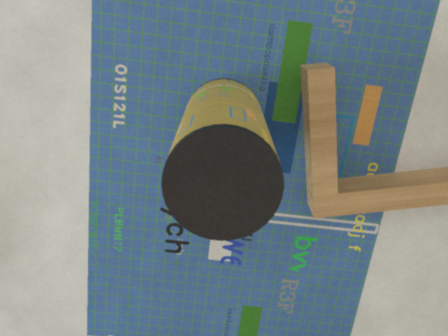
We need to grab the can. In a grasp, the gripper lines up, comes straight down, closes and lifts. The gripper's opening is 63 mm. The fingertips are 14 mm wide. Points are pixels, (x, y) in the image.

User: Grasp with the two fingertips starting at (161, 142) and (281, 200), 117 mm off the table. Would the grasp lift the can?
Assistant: Yes
